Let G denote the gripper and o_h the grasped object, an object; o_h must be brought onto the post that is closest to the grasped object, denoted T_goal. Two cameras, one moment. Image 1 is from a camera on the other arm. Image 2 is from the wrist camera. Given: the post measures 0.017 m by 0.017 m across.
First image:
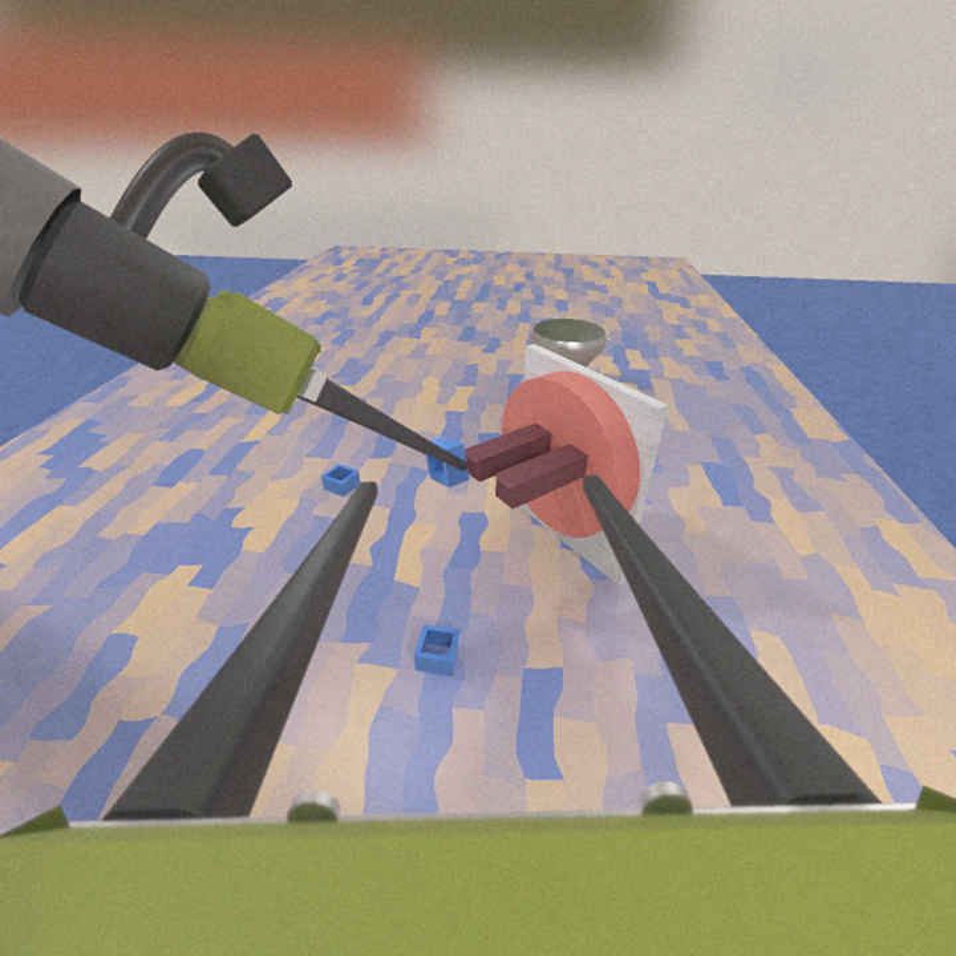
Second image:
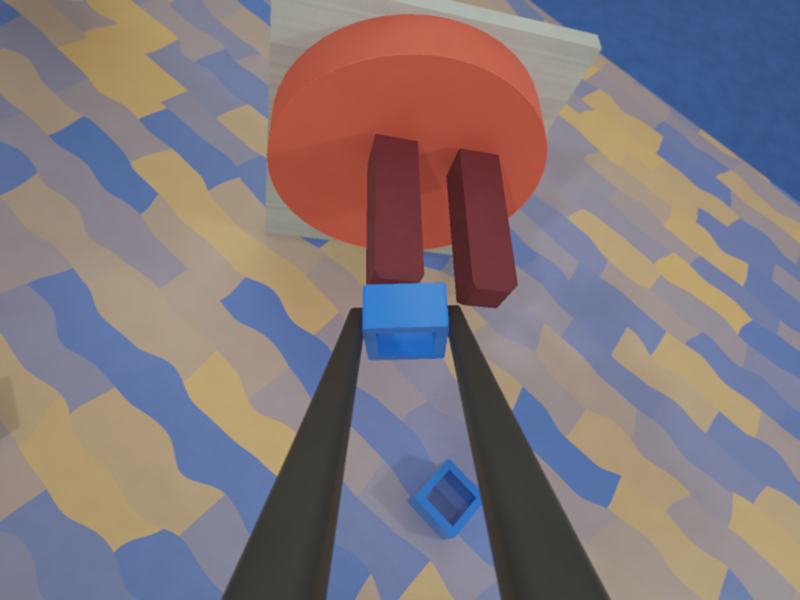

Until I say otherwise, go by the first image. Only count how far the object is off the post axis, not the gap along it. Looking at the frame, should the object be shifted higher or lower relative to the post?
Lower

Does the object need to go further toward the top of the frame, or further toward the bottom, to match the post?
Further toward the bottom

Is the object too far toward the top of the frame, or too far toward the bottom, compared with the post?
Too far toward the top

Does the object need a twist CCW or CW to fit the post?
It needs a 15° twist CW.

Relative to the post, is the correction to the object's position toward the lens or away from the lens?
Away from the lens
